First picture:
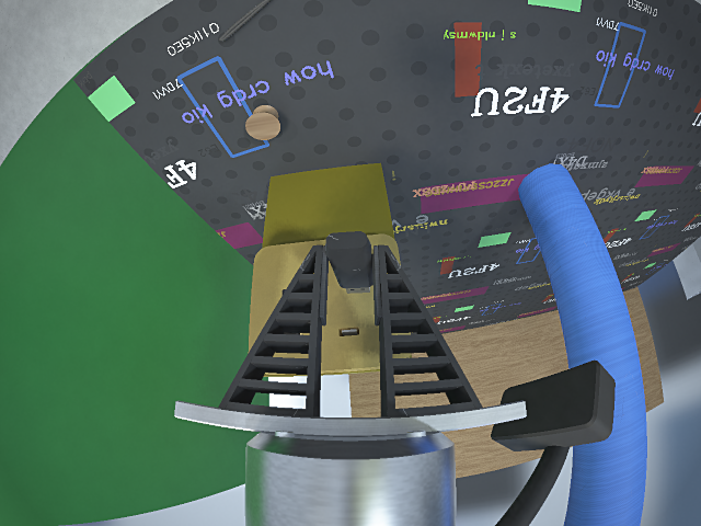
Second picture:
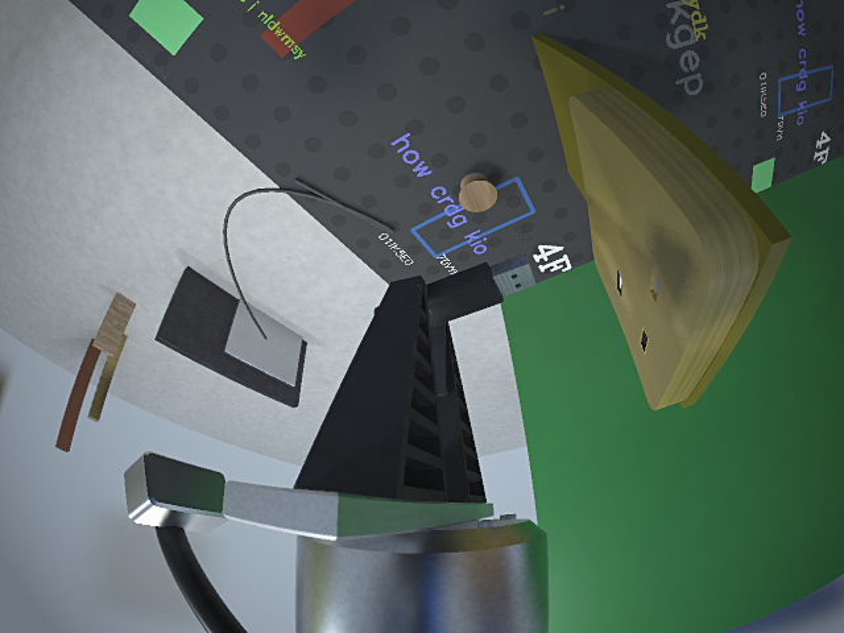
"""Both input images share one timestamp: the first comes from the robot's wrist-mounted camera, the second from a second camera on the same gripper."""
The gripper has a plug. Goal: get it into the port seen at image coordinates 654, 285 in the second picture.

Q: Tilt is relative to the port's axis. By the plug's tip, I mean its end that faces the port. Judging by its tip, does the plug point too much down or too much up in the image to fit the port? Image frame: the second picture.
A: up
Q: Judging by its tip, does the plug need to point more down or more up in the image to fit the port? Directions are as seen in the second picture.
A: down
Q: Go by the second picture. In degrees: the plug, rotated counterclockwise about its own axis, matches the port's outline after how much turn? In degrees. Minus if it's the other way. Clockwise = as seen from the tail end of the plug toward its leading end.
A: +4
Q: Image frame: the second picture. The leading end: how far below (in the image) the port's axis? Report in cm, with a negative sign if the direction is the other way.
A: -1.61
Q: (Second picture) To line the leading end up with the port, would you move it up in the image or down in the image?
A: down
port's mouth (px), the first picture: (349, 331)
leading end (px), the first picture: (358, 289)
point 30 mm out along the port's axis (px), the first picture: (343, 318)
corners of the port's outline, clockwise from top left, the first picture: (338, 328), (358, 326), (359, 334), (339, 336)
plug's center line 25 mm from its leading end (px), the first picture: (353, 270)
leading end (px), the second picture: (531, 269)
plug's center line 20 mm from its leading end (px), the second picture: (472, 290)
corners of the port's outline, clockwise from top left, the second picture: (652, 266), (659, 279), (655, 303), (649, 290)
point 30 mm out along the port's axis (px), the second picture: (568, 312)
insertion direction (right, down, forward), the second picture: [0.90, -0.28, -0.32]
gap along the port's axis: 3.73 cm
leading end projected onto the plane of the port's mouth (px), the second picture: (639, 236)
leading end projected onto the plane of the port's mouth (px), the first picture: (362, 310)
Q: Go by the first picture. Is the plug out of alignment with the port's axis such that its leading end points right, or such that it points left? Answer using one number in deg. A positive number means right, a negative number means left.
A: +2
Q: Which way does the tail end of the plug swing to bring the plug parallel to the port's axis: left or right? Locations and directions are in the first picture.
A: right
